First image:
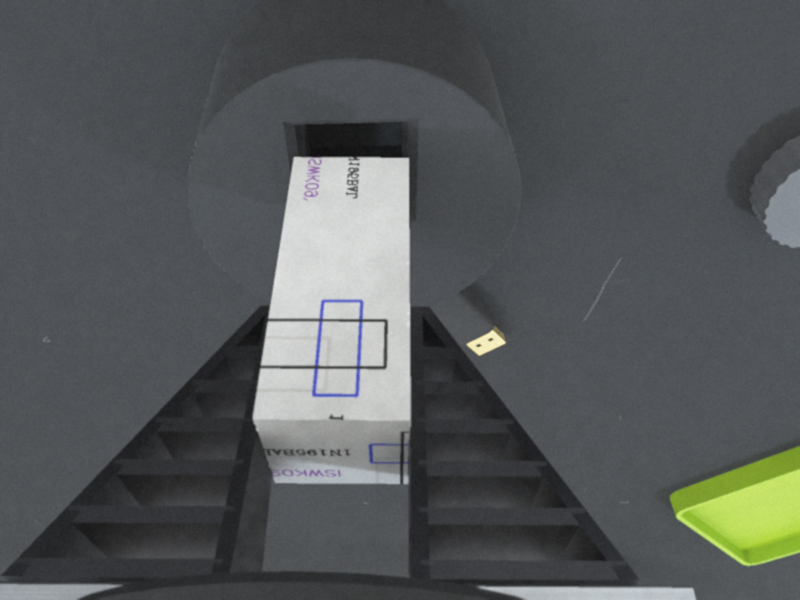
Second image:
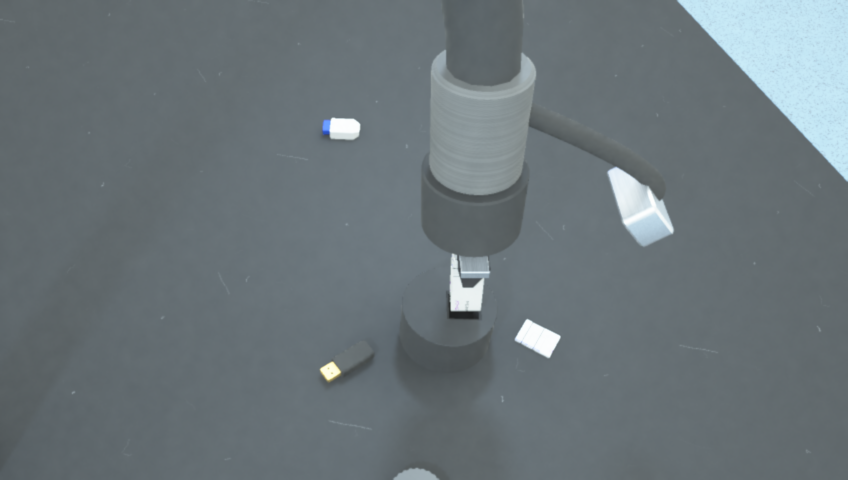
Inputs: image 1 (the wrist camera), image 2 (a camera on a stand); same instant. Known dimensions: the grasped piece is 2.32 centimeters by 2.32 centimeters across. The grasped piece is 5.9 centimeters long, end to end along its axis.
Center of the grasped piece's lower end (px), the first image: (354, 199)
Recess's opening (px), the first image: (354, 175)
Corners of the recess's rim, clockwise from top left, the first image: (293, 129), (409, 126), (407, 215), (305, 218)
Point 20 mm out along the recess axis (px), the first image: (354, 235)
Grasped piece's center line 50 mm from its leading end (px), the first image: (340, 403)
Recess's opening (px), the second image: (463, 305)
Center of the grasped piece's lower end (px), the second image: (465, 299)
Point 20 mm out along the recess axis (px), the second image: (466, 290)
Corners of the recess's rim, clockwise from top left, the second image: (448, 292), (477, 293), (479, 318), (449, 317)
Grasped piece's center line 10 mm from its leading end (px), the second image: (465, 291)
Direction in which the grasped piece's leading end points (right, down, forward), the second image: [-0.01, 0.69, 0.72]
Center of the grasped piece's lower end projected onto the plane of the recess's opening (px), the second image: (463, 305)
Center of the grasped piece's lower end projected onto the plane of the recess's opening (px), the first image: (353, 175)

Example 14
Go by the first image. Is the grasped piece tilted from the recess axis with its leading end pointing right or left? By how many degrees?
Right, 3 degrees

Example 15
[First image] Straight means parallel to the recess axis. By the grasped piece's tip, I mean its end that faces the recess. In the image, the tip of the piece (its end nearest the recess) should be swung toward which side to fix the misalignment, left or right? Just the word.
left

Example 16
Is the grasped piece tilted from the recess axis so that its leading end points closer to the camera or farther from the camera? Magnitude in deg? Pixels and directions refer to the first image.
Closer, 4 degrees

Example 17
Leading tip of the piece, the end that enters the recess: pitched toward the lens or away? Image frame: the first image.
Toward the lens

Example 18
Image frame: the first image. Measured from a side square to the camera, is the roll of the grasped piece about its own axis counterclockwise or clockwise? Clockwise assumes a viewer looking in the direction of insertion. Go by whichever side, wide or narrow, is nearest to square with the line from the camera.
Counterclockwise
